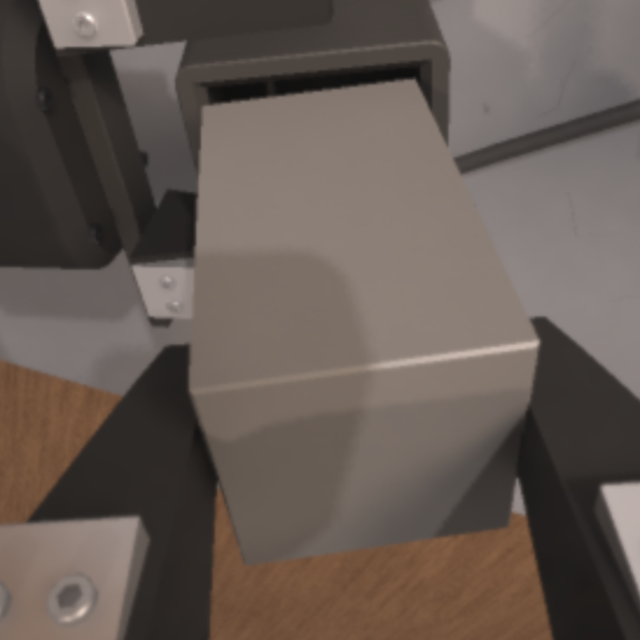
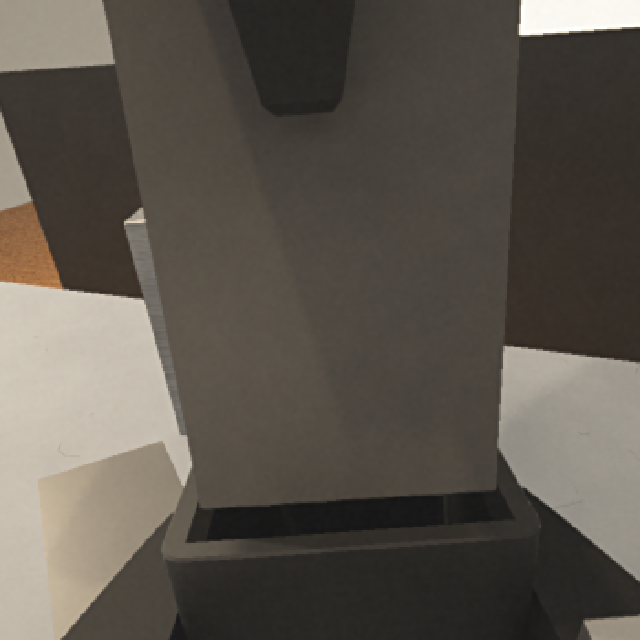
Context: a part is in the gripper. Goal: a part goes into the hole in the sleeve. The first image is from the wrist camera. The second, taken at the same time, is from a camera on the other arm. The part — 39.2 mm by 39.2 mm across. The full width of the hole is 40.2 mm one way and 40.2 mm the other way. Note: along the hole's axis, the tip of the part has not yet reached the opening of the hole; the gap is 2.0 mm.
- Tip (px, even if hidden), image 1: (318, 181)
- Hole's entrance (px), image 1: (322, 174)
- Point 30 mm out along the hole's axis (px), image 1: (326, 269)
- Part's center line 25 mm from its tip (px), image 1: (333, 259)
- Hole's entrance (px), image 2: (342, 449)
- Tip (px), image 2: (343, 441)
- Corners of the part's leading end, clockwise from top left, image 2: (244, 407), (438, 394), (491, 491), (205, 509)
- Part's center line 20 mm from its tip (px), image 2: (334, 320)
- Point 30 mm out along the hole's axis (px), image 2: (327, 267)
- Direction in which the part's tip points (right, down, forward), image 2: [0.08, 0.91, 0.40]
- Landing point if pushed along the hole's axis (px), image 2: (344, 451)
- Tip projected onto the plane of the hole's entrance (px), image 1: (318, 175)
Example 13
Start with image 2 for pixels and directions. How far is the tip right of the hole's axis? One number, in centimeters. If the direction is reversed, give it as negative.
0.0
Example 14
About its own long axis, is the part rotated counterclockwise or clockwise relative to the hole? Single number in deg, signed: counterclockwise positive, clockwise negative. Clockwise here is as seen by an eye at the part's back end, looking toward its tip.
-1
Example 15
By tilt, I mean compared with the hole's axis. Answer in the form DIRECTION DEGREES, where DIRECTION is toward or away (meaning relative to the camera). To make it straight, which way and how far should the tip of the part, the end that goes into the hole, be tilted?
away 5
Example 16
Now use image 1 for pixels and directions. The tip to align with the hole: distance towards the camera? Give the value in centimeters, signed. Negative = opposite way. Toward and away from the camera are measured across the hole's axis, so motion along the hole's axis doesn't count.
0.0
